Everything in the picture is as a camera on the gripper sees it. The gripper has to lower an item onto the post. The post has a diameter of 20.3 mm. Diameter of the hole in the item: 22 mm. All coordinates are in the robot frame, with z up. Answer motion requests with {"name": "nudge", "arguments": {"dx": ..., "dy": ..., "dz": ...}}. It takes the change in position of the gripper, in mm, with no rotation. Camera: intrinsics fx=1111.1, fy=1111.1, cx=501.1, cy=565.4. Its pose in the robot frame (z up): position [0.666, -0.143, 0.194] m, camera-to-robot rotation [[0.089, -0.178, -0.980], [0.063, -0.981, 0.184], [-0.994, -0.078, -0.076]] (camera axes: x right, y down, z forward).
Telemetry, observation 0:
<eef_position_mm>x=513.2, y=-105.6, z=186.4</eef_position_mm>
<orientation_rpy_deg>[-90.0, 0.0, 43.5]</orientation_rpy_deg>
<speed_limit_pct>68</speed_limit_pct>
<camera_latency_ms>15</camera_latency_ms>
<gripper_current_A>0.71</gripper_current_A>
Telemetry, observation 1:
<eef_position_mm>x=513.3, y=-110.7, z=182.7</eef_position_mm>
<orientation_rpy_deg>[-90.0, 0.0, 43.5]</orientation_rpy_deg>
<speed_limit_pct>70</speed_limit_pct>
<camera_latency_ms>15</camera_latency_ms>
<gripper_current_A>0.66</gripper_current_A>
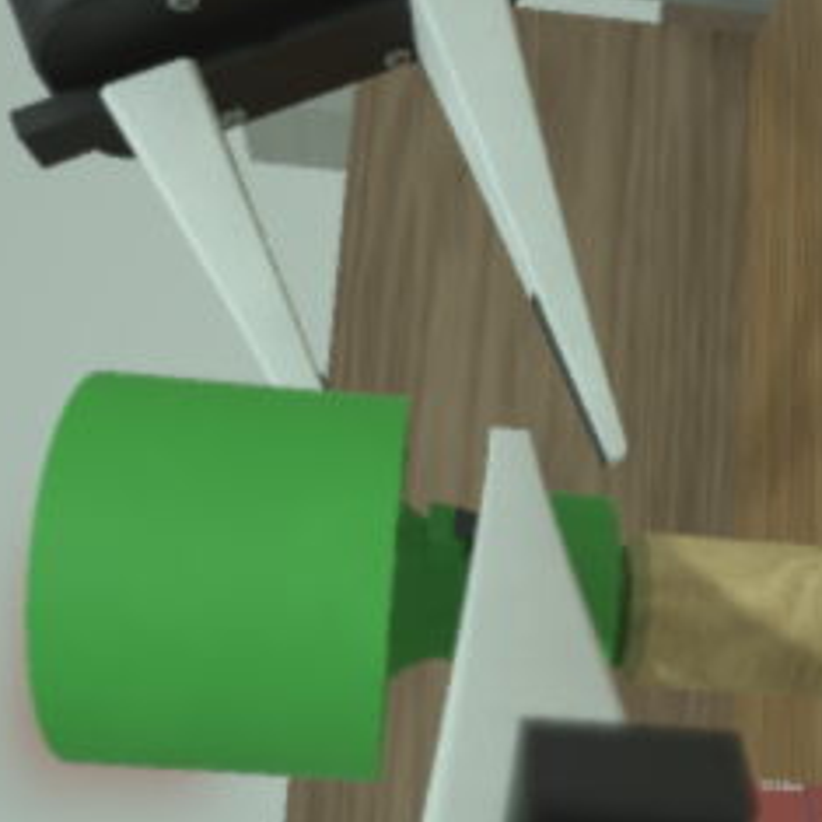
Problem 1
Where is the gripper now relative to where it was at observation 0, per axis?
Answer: x=0.1, y=-5.1, z=-3.7
